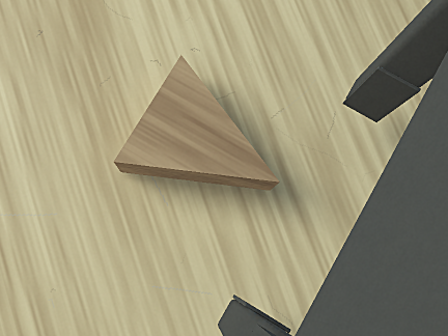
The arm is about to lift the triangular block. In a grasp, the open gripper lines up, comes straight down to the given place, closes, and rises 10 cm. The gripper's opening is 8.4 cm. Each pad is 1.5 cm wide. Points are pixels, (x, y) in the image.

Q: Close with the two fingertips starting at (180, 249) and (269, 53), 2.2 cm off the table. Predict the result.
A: A finger catches its edge, and pushes it aside.
